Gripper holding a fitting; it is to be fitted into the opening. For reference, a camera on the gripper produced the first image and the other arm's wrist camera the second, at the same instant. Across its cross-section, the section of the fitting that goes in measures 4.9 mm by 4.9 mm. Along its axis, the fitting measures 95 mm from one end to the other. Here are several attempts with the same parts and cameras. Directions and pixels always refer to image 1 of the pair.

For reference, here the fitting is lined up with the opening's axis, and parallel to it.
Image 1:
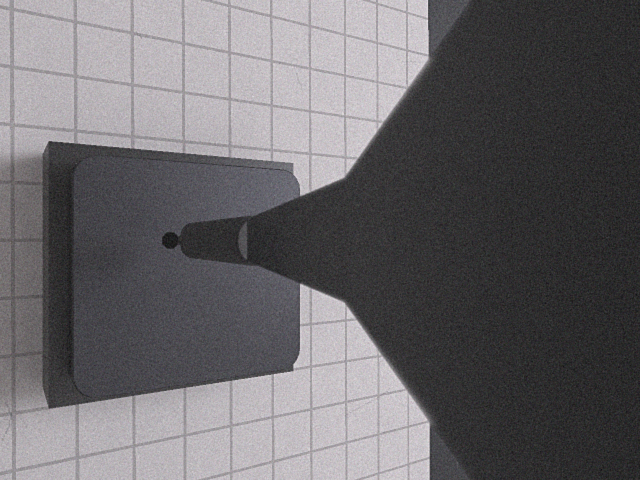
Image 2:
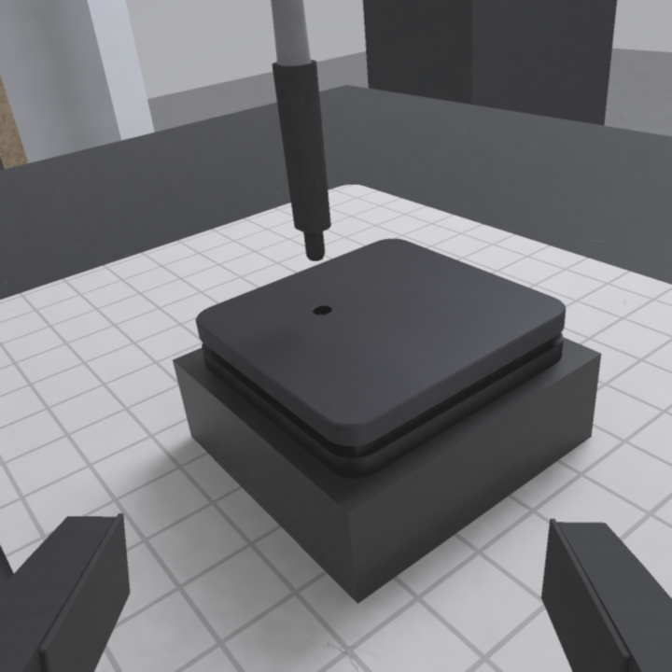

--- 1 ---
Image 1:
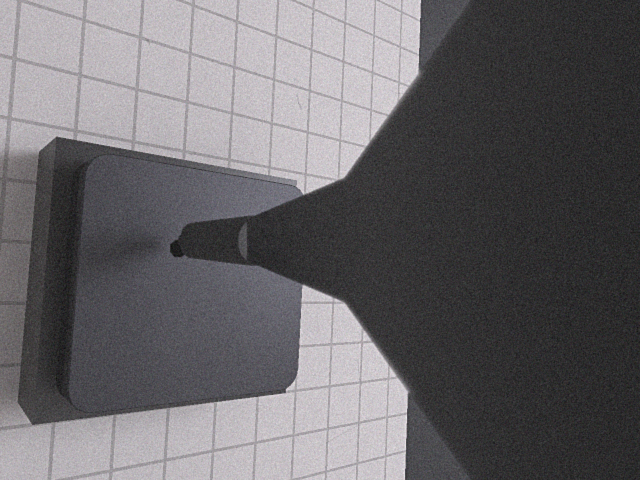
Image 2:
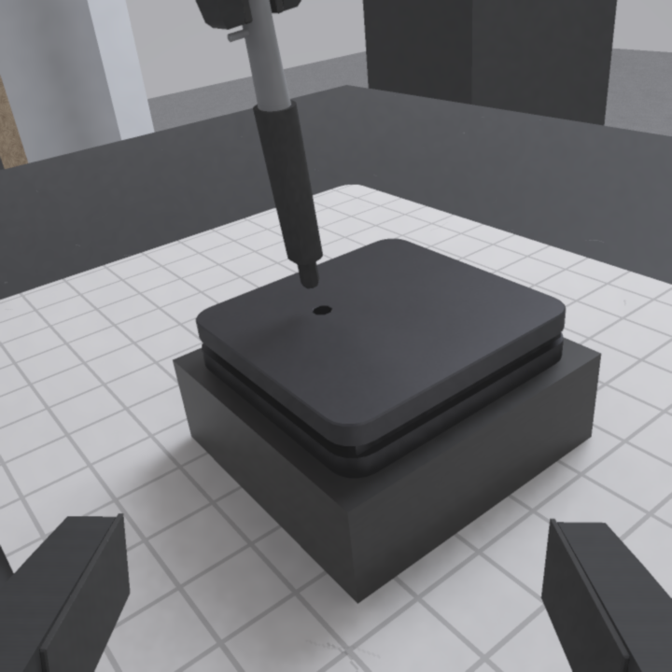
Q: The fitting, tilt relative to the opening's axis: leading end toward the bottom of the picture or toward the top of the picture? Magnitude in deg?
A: up, 1.1°

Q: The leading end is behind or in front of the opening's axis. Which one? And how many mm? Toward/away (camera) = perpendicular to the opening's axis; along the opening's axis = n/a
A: in front, 1 mm

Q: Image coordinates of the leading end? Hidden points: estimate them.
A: (185, 240)

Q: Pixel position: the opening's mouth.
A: (178, 248)

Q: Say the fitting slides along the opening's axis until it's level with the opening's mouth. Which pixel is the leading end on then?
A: (175, 241)

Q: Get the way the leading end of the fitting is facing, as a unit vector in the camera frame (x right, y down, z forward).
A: [-0.53, 0.00, 0.85]
